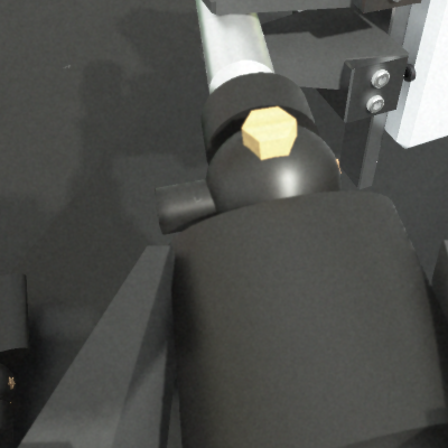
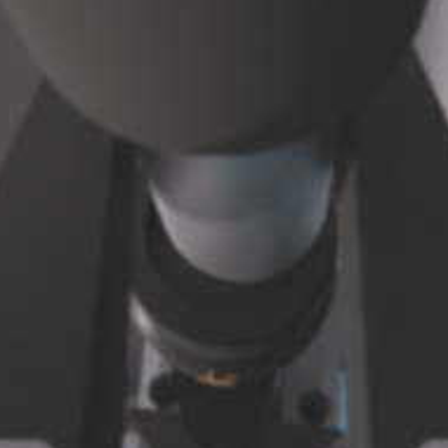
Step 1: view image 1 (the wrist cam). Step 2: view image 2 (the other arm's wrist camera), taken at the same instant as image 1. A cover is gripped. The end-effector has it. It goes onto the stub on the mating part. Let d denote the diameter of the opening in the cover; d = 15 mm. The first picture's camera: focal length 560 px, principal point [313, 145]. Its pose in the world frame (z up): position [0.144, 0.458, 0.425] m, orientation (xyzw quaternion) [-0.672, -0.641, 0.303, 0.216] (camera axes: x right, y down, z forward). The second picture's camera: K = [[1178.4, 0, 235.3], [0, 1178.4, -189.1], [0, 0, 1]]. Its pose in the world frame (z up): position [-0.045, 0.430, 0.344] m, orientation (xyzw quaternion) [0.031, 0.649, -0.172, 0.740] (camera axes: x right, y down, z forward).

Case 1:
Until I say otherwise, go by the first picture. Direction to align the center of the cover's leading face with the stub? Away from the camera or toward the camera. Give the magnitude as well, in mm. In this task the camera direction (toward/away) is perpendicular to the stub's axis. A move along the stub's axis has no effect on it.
away, 1.5 mm
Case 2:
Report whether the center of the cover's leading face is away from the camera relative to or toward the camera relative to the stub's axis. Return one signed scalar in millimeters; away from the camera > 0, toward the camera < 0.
-1.5
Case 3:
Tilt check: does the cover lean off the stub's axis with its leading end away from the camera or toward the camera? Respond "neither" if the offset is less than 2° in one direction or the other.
neither
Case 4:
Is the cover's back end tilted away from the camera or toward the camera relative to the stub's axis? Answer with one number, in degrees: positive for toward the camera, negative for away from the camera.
1
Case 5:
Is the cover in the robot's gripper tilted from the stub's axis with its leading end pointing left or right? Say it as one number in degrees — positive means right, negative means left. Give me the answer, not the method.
-1
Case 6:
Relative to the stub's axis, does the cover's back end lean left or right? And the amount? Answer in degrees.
right, 1°
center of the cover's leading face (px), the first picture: [255, 115]
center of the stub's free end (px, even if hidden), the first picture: [245, 95]
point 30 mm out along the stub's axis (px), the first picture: [270, 208]
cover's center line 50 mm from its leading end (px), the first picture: [321, 365]
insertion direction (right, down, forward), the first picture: [-0.22, -0.68, 0.70]
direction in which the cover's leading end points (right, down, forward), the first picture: [-0.24, -0.66, 0.71]
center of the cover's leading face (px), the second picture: [227, 226]
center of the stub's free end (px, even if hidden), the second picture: [243, 198]
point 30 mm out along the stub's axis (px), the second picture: [249, 258]
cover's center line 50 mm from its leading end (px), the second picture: [233, 309]
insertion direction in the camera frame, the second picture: [-0.03, -0.50, -0.87]
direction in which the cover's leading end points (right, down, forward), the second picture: [-0.01, -0.51, -0.86]
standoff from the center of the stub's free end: 8.4 mm
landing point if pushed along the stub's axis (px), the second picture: [224, 207]
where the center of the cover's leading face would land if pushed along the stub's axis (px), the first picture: [248, 88]
